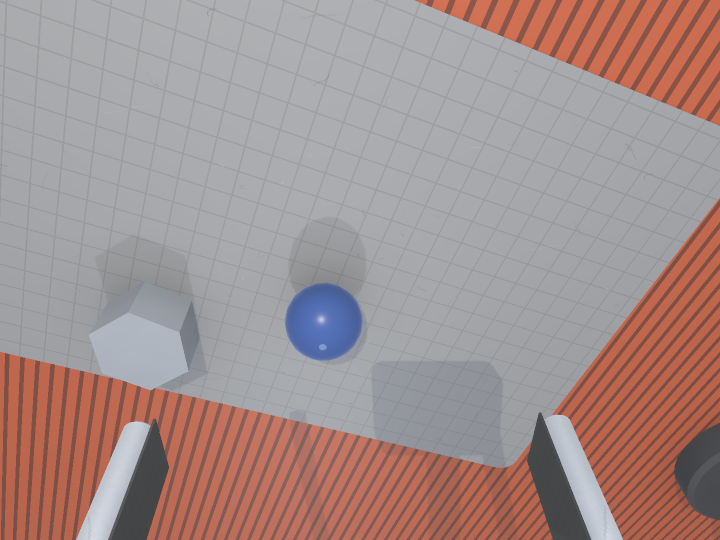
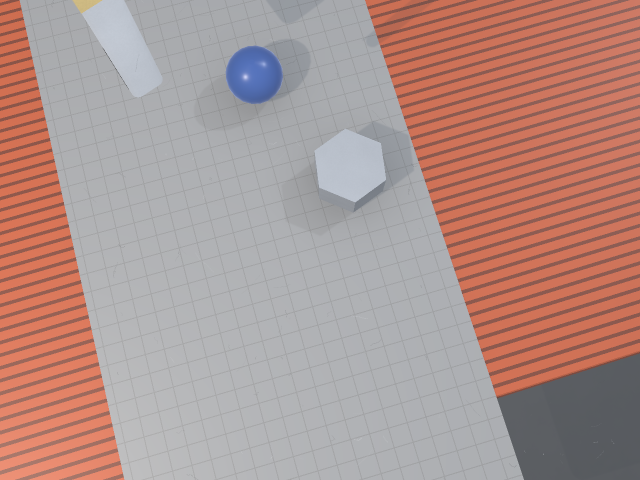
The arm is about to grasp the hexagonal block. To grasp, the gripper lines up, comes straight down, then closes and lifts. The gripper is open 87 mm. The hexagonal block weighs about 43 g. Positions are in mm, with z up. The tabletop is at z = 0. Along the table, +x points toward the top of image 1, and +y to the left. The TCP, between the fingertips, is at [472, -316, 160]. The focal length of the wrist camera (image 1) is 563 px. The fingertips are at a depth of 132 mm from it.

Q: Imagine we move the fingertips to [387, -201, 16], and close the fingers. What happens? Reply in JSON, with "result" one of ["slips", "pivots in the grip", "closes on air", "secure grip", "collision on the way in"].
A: {"result": "secure grip"}

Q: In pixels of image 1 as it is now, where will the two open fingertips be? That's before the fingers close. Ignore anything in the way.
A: [47, 339] and [213, 337]

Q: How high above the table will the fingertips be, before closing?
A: 16 mm
